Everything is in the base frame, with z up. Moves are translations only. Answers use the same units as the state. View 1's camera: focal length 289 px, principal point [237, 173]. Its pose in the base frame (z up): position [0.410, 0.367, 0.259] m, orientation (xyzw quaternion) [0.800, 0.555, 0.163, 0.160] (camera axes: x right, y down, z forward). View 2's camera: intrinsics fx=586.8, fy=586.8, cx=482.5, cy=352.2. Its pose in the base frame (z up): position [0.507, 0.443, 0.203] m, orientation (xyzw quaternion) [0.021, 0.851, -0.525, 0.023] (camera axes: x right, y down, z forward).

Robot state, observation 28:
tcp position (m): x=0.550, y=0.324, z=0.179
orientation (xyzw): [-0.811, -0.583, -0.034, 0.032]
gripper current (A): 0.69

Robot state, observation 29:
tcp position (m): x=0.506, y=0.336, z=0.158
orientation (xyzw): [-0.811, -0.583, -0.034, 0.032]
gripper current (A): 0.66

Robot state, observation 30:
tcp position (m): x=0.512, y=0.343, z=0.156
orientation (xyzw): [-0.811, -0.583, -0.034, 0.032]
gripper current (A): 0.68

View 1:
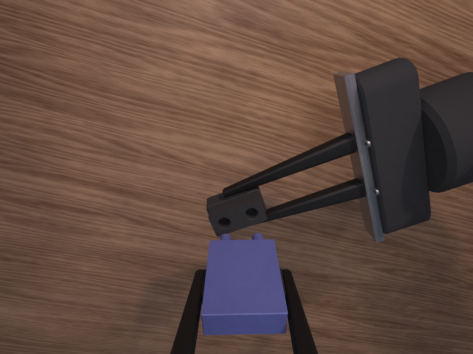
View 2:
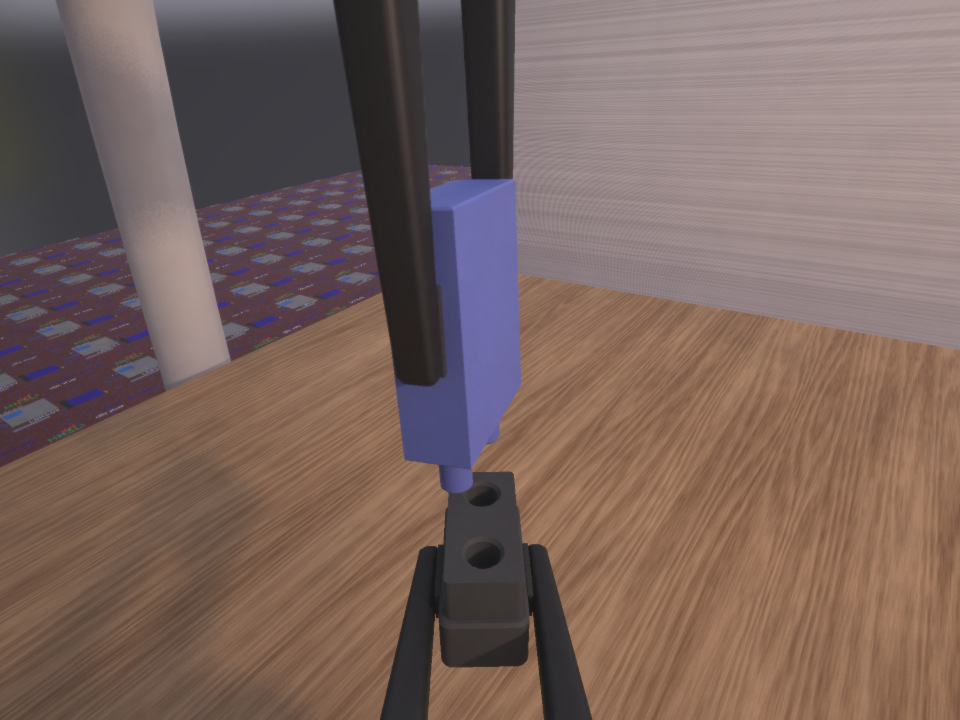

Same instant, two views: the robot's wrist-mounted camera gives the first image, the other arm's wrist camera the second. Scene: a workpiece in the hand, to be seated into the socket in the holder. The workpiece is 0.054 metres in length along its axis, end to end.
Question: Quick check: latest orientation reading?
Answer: [-0.811, -0.583, -0.034, 0.032]
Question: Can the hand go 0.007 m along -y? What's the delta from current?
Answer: x=0.000, y=-0.007, z=0.000
